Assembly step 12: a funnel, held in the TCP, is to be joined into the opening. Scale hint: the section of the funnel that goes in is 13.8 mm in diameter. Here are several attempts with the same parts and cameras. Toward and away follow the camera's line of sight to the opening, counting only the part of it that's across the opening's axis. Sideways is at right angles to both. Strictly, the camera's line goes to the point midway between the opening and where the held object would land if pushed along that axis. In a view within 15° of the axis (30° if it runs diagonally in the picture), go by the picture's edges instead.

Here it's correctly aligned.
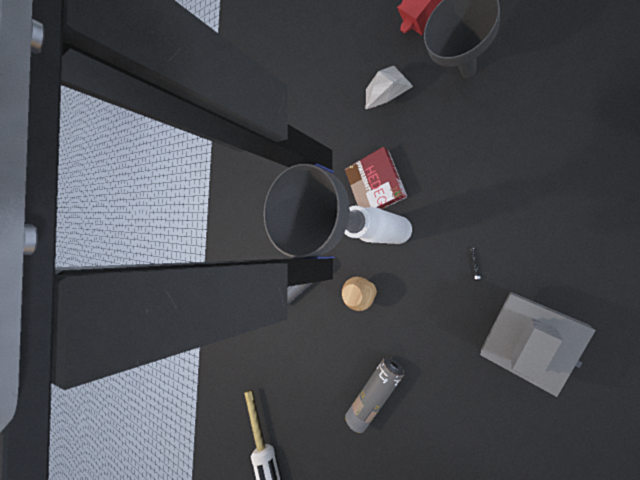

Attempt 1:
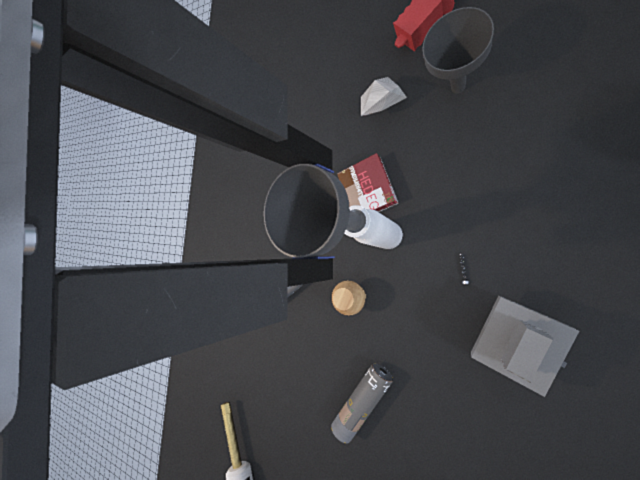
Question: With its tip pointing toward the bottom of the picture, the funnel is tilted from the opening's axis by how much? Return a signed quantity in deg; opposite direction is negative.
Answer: -5
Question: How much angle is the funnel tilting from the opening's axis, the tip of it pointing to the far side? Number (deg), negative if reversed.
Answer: -4
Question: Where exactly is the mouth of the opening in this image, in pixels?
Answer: [354, 221]
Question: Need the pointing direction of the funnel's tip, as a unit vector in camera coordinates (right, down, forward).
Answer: [0.54, 0.03, 0.84]
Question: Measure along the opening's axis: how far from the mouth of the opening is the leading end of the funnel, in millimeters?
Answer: 0.8 mm

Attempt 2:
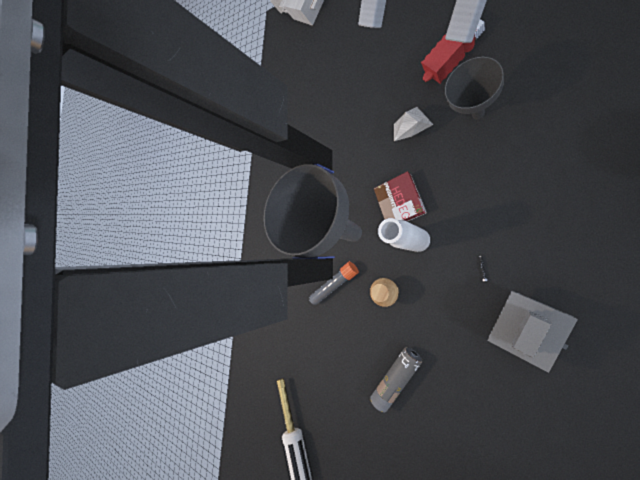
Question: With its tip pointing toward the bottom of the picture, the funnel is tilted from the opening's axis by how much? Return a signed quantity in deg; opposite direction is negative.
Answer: 5
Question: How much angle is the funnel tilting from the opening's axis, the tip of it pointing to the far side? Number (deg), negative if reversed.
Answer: -2
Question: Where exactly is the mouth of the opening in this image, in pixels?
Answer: [389, 230]
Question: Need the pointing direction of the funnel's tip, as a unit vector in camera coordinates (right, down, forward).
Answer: [0.55, 0.17, 0.82]
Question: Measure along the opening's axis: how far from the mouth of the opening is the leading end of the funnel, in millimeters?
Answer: 66.0 mm

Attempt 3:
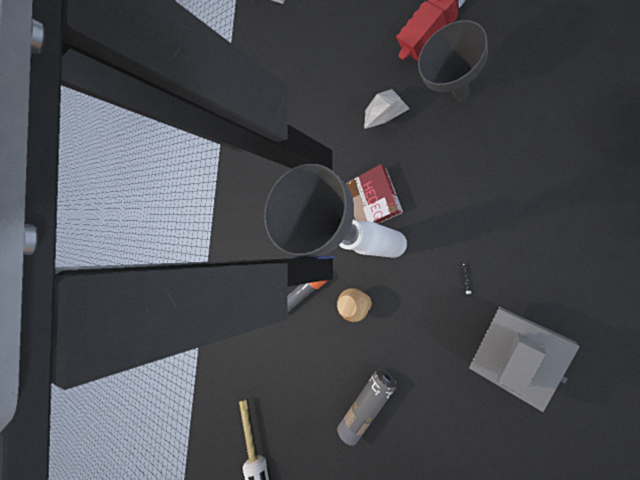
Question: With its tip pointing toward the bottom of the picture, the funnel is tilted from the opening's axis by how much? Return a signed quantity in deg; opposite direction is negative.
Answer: 6
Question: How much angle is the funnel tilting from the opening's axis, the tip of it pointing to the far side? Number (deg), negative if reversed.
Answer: 5
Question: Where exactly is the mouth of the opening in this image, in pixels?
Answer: [348, 233]
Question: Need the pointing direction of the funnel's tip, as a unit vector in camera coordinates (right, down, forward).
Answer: [0.45, 0.17, 0.88]
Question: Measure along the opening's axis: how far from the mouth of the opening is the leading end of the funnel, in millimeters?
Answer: 8.5 mm

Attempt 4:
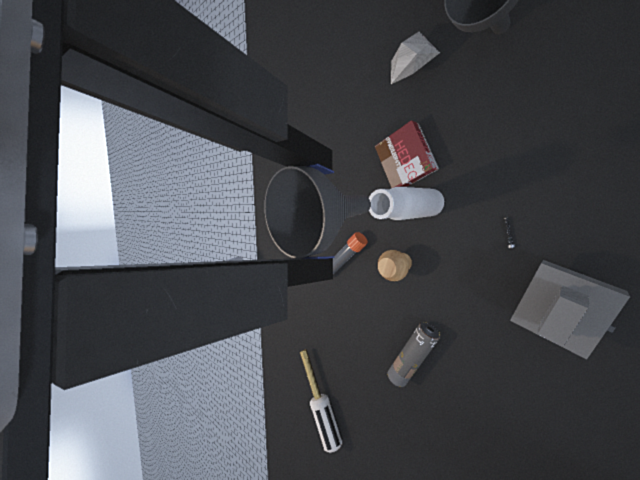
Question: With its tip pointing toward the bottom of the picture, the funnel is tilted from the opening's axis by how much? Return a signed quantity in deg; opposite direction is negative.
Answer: -3
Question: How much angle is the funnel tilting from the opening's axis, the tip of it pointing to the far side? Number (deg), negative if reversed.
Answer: -2
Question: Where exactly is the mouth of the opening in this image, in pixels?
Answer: [380, 204]
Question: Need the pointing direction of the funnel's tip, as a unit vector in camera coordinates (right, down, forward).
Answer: [0.69, -0.16, 0.70]
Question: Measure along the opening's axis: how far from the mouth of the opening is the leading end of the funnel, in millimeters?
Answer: 26.1 mm

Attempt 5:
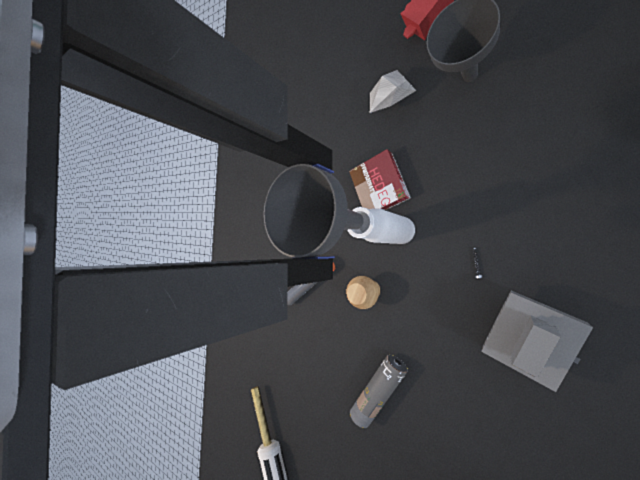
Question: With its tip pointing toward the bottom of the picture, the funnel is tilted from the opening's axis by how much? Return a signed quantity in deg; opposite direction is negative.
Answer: -1
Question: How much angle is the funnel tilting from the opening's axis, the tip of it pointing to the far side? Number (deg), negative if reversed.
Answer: -2
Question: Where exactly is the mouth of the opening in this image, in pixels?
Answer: [359, 222]
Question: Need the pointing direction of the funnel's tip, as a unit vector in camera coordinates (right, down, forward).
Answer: [0.58, 0.03, 0.82]
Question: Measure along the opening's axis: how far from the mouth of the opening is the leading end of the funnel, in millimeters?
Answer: 9.6 mm

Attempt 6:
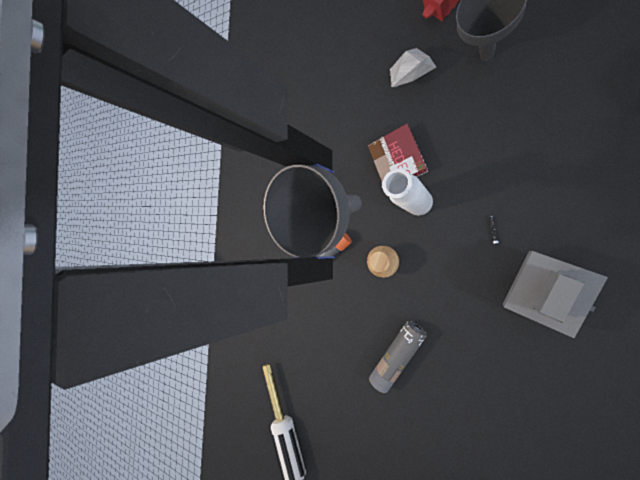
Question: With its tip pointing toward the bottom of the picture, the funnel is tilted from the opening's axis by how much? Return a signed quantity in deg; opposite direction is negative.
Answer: -13
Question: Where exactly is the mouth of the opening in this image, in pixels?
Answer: [396, 183]
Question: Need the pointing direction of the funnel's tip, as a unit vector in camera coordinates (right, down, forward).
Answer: [0.54, -0.18, 0.82]
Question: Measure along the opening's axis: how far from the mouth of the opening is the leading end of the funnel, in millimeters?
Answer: 29.4 mm
